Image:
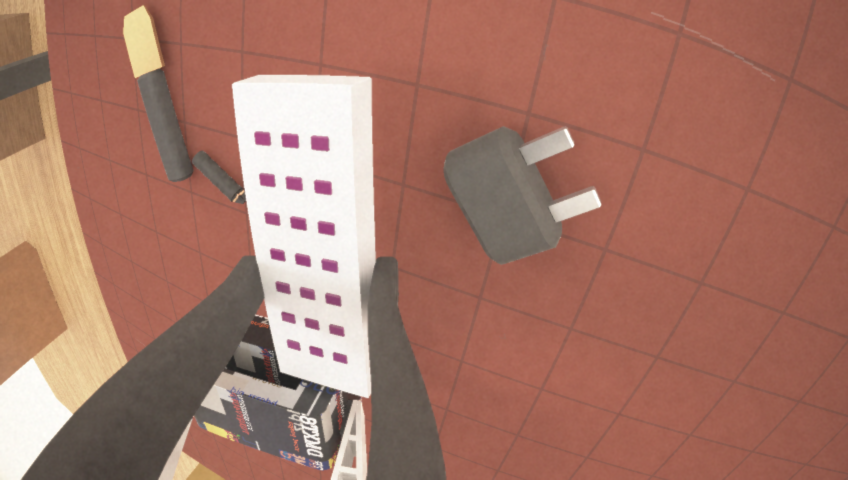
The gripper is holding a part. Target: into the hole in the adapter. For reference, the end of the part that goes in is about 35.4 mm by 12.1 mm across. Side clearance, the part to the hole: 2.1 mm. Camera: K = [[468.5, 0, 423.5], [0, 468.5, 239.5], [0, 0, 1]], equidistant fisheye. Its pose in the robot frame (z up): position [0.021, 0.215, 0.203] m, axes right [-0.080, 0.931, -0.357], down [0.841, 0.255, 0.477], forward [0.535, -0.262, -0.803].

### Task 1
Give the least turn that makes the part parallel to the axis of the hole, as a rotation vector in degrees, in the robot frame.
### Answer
[0, 0, -2]
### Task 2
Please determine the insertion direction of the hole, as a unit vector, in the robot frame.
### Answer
[1.00, 0.05, 0.03]
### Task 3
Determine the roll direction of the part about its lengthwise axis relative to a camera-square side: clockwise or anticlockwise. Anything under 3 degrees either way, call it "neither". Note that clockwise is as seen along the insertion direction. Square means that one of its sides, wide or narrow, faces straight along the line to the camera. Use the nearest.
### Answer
clockwise
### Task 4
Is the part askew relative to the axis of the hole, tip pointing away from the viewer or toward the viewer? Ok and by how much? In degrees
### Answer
toward, 1 degree
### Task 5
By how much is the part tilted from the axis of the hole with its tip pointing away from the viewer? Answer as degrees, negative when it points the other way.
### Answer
-1
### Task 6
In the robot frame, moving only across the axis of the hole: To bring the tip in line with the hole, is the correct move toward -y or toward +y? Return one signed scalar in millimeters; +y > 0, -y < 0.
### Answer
-29.6
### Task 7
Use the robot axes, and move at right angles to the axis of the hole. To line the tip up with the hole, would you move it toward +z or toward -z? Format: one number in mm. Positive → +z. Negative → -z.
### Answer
4.7
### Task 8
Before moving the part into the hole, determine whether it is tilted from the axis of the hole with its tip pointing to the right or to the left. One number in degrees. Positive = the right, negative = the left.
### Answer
1
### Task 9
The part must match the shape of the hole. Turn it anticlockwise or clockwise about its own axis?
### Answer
anticlockwise
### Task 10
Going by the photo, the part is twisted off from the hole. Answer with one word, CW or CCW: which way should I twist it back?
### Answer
CCW
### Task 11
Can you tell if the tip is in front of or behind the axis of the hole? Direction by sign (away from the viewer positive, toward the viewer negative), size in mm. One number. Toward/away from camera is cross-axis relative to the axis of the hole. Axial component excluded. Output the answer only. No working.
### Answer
-15.5
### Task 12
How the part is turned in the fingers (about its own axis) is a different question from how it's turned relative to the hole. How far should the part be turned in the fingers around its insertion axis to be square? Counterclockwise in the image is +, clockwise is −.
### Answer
17°
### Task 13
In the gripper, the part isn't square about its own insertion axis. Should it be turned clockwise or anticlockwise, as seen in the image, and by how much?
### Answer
anticlockwise, 17°
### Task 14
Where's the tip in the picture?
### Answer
(329, 374)
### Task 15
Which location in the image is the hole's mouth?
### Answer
(259, 362)
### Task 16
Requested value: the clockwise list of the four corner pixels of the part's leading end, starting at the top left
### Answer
(296, 352), (380, 375), (368, 398), (280, 372)
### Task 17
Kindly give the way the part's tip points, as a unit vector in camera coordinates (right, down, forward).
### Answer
[-0.02, 0.87, 0.49]
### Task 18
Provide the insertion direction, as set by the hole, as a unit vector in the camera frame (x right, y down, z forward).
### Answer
[-0.05, 0.87, 0.49]
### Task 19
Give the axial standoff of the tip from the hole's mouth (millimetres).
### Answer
3.3 mm
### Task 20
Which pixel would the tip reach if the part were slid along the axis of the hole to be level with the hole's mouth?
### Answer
(330, 380)
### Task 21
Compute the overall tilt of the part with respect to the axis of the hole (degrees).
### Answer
2 degrees
